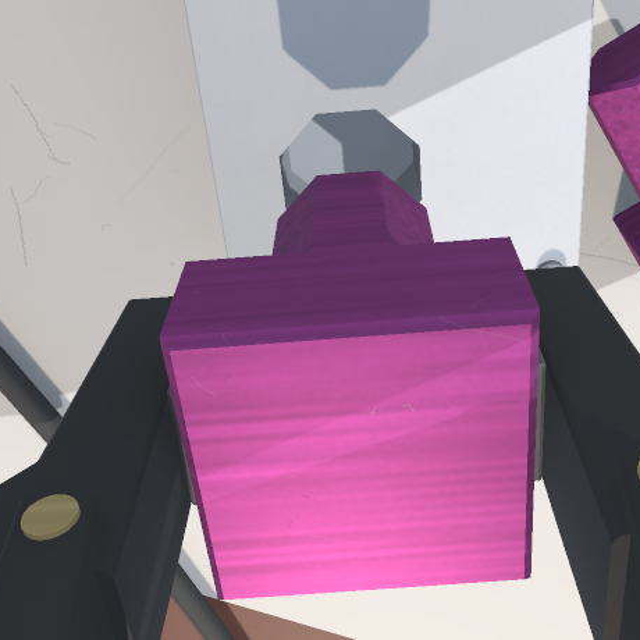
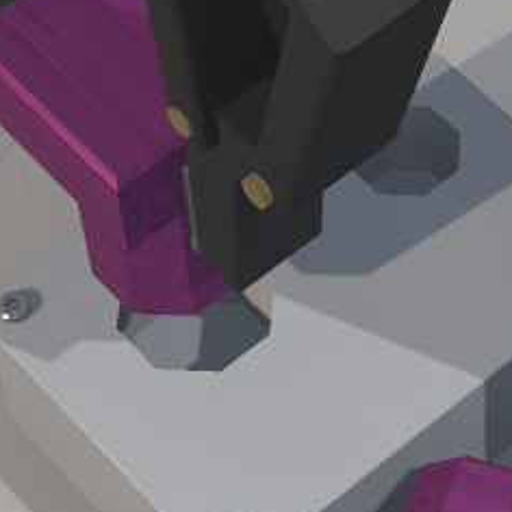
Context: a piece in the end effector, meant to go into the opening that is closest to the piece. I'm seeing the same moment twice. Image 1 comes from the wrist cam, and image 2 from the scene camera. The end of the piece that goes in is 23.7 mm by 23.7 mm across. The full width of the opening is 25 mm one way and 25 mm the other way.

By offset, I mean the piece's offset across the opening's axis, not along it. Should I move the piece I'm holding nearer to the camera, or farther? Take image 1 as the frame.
I should move it nearer.
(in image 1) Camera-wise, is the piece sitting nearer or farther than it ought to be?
farther
